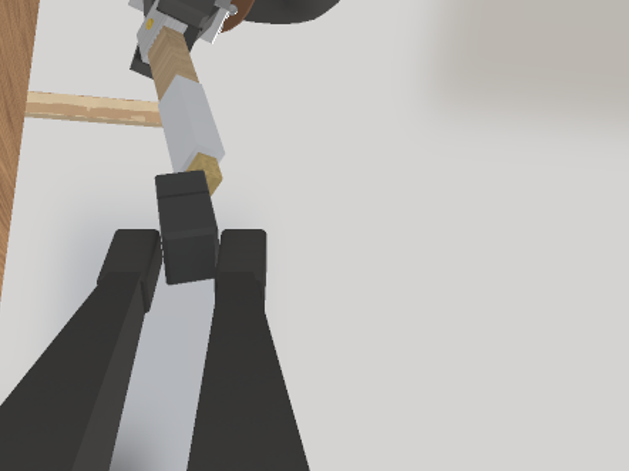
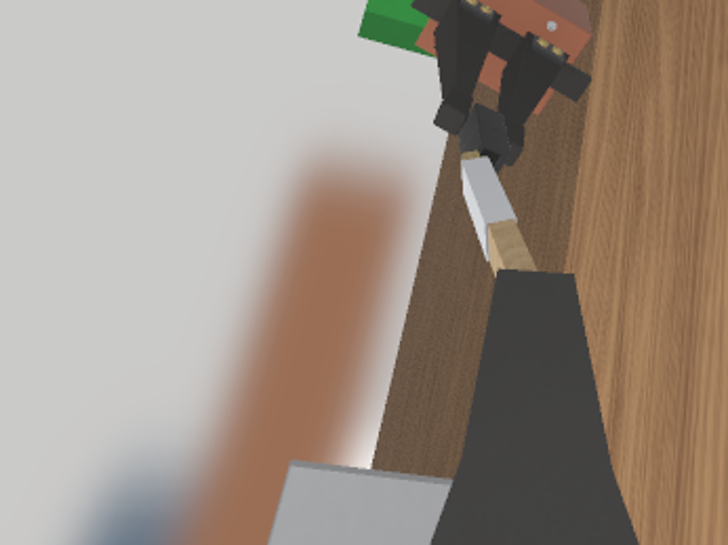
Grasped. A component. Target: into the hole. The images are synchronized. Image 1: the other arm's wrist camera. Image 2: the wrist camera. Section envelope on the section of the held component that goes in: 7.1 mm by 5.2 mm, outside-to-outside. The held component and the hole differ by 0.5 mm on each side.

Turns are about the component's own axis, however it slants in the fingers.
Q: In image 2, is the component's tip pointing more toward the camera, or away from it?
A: away

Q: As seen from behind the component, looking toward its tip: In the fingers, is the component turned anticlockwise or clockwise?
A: anticlockwise

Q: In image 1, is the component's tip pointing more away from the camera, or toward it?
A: toward
